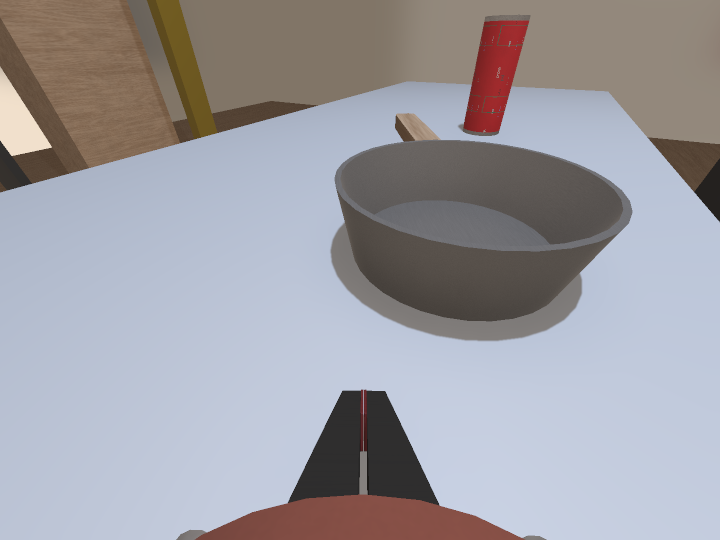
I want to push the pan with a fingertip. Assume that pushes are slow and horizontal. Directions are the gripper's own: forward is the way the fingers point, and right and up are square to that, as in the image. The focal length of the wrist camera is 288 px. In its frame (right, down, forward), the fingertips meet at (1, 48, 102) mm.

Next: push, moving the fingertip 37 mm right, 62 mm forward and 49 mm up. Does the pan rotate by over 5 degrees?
No

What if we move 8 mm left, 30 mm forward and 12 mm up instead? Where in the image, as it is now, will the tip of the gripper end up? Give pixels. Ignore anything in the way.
(345, 347)

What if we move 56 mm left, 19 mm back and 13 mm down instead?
(169, 479)

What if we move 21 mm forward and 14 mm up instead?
(363, 348)

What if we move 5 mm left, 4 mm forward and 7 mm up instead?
(350, 380)
